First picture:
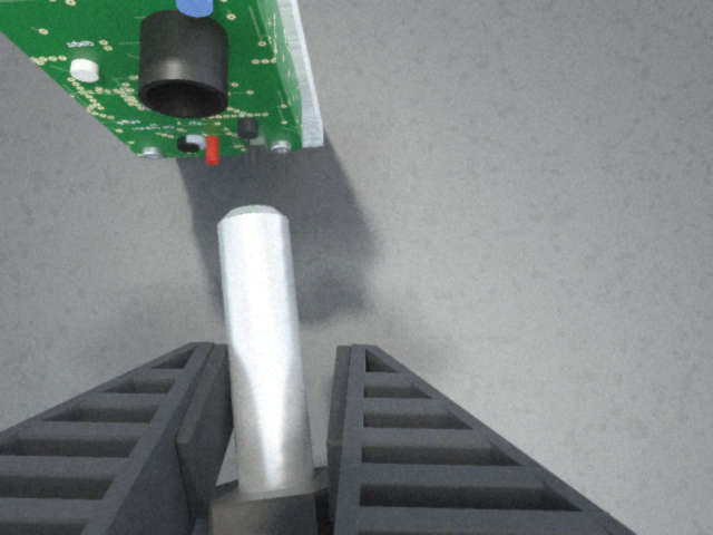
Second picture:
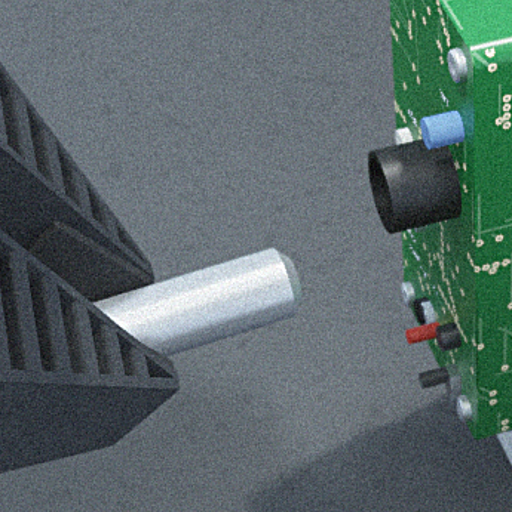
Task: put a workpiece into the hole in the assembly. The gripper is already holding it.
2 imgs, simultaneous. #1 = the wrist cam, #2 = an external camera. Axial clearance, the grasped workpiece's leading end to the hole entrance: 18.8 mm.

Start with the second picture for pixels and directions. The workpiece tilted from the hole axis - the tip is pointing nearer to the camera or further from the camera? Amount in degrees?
Further, 3°
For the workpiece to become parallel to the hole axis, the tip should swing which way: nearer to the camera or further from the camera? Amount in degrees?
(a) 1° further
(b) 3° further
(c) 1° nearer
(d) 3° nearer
d
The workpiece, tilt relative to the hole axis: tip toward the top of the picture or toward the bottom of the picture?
Up
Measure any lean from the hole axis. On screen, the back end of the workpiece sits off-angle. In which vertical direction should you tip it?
Up
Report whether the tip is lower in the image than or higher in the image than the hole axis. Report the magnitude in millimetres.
Lower, 11 mm
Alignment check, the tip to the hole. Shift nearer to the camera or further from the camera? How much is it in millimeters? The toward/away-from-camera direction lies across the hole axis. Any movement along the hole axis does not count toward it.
Further, 4 mm
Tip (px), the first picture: (252, 212)
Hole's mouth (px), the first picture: (184, 100)
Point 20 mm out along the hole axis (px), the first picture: (182, 214)
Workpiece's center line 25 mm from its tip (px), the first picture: (265, 359)
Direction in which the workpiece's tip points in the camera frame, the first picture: [-0.12, -0.98, 0.18]
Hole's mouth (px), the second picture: (380, 192)
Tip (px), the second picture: (293, 279)
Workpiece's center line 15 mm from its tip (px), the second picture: (207, 306)
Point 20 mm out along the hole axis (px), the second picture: (267, 220)
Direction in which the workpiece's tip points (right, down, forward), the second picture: [0.92, -0.29, 0.26]
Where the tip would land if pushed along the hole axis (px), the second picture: (400, 252)
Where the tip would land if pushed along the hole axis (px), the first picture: (251, 110)
